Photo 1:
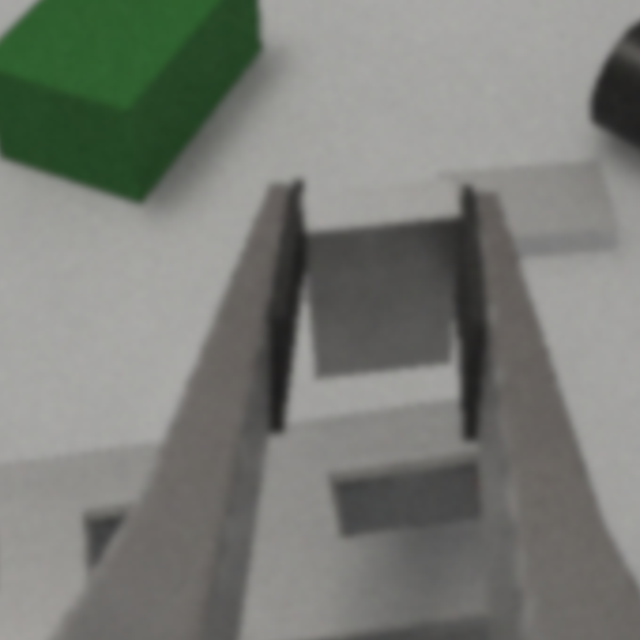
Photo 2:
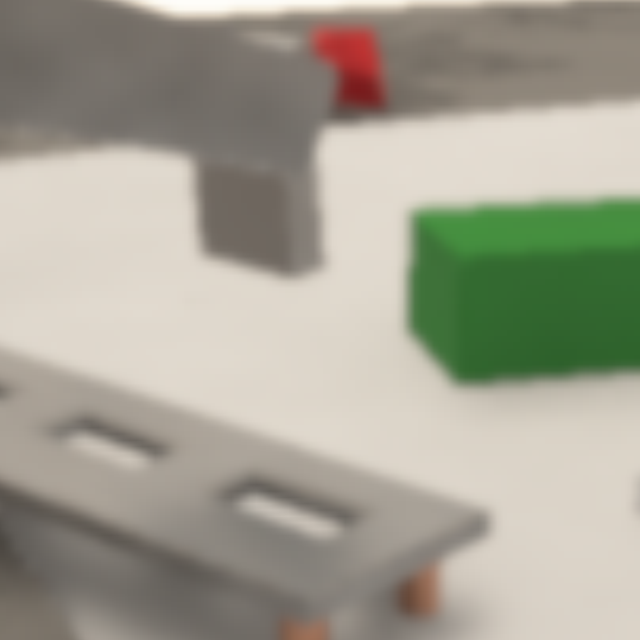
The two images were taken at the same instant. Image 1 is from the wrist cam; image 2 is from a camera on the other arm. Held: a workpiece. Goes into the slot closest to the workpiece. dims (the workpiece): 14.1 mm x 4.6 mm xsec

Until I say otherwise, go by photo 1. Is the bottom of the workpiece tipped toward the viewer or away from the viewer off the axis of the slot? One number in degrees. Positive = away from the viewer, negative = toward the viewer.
5
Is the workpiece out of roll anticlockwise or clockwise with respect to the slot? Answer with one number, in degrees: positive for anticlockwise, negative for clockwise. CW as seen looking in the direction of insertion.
-3
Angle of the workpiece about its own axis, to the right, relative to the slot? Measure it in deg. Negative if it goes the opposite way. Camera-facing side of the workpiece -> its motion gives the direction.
-3
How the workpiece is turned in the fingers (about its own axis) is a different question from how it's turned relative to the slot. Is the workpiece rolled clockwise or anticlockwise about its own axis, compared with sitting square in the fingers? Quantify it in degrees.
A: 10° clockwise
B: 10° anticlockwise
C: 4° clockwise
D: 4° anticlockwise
B
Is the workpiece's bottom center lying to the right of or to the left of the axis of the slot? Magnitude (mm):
left, 4 mm
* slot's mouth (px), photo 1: [412, 493]
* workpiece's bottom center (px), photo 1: [380, 353]
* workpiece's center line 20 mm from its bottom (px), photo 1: [380, 231]
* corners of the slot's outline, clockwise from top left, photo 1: [335, 478], [476, 456], [491, 509], [346, 532]
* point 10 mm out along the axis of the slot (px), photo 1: [415, 442]
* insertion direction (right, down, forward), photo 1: [0.00, 0.70, 0.71]
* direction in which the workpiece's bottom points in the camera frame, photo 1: [0.01, 0.64, 0.77]
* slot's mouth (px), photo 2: [287, 500]
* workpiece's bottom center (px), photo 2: [261, 262]
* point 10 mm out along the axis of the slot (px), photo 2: [286, 413]
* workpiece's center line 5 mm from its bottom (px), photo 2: [258, 216]
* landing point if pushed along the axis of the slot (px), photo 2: [264, 489]
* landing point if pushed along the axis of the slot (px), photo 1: [378, 494]
